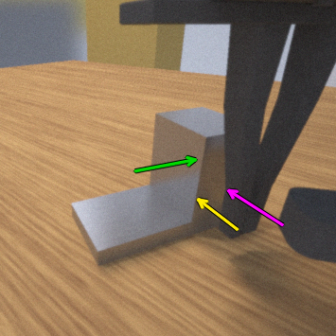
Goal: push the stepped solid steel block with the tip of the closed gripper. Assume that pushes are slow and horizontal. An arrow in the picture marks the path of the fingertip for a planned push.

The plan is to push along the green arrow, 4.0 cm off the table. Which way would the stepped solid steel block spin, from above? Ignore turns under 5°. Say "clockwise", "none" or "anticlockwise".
none
